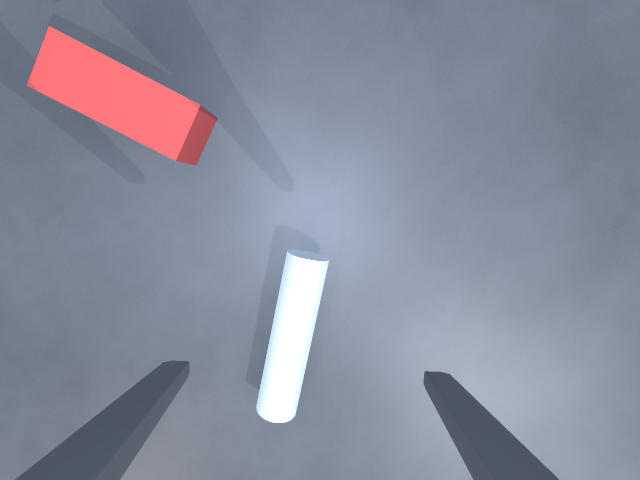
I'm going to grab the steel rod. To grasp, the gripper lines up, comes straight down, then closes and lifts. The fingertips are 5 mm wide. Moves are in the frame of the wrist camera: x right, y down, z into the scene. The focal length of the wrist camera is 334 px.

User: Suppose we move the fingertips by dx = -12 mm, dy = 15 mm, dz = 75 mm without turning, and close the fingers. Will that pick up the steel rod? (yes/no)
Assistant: yes

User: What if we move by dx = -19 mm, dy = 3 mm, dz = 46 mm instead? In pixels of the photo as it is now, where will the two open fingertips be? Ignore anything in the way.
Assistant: (187, 332) and (343, 339)
